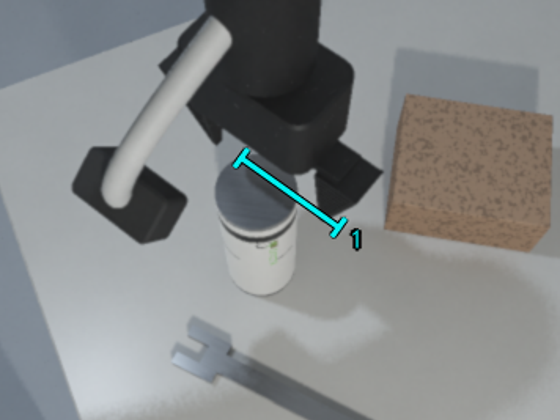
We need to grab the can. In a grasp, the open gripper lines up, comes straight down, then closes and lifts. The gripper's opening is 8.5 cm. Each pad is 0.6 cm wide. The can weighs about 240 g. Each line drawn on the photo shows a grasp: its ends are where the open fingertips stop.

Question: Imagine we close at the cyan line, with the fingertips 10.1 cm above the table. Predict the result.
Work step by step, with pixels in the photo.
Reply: Open fingertips: [241, 158] and [338, 227]
Way in: clear.
The fingers overlap it by 3.3 cm from their tips.
They only catch its edge, so the first finger pushes it aside.
Answer: A finger catches its edge, and pushes it aside.
